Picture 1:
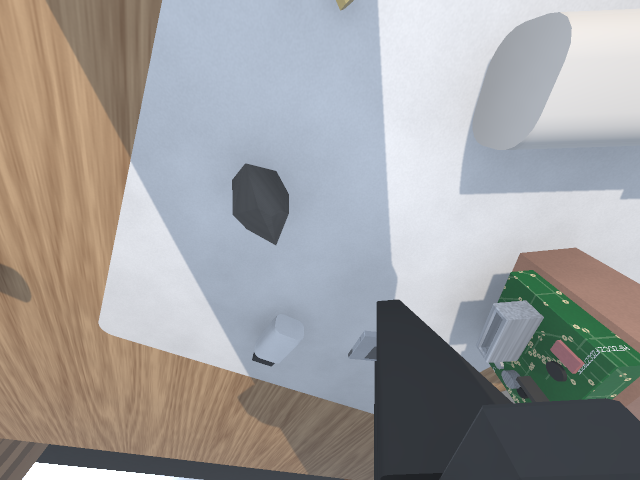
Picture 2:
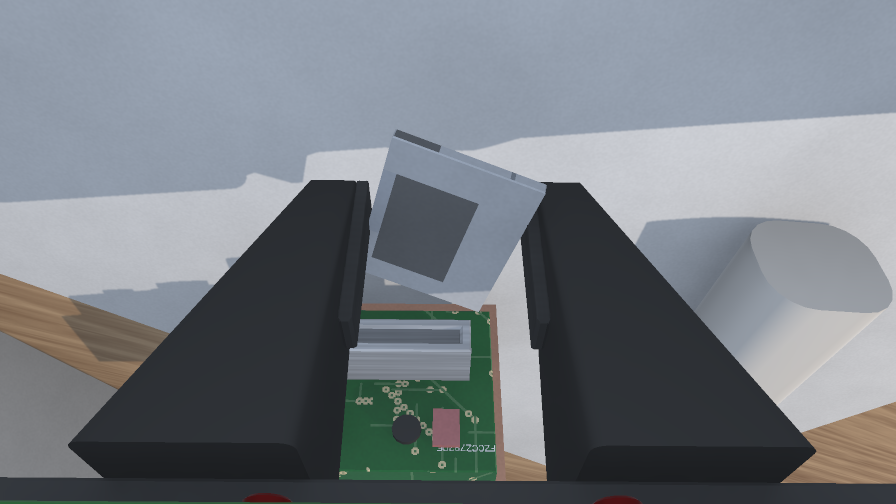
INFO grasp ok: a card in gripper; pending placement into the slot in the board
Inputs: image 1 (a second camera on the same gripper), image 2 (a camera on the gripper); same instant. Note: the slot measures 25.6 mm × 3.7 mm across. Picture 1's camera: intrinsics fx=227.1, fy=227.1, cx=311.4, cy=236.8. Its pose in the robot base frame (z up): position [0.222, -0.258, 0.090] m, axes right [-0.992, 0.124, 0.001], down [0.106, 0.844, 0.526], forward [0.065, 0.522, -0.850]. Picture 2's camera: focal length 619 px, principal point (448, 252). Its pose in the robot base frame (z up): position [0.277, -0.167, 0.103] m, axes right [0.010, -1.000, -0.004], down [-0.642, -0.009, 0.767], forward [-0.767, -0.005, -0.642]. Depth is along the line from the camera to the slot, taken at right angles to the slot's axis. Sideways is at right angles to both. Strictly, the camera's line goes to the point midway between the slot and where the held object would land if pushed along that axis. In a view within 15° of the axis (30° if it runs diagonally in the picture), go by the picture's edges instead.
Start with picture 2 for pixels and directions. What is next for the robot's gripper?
Swing the card's tail end 16° left, pivoting on its leading end. Roll it 12° counterclockwise, as seen from its tail end. Shift the card 3.4 mm left and 9.4 mm farther from the camera. Then push it straight in.
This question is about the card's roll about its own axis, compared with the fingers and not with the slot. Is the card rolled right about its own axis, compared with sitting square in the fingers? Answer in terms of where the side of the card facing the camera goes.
no
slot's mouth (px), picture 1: (489, 334)
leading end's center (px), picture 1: (430, 353)
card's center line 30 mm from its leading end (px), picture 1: (360, 346)
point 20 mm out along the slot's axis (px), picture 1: (443, 337)
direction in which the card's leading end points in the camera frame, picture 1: [0.99, 0.13, 0.07]
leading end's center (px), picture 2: (418, 287)
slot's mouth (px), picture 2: (404, 334)
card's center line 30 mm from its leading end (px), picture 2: (467, 170)
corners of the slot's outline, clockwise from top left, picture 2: (350, 327), (459, 327), (460, 341), (349, 340)
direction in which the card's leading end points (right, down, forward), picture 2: [-0.28, 0.62, 0.73]
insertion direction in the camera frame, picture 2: [-0.01, 0.64, 0.77]
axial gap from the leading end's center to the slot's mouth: 30.6 mm
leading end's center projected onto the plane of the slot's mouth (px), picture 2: (422, 369)
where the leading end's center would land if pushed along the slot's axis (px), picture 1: (507, 347)
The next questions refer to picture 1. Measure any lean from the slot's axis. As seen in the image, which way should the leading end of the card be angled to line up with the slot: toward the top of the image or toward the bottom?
top
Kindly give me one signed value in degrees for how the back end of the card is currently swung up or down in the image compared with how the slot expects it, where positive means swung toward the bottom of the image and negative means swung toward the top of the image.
-8°
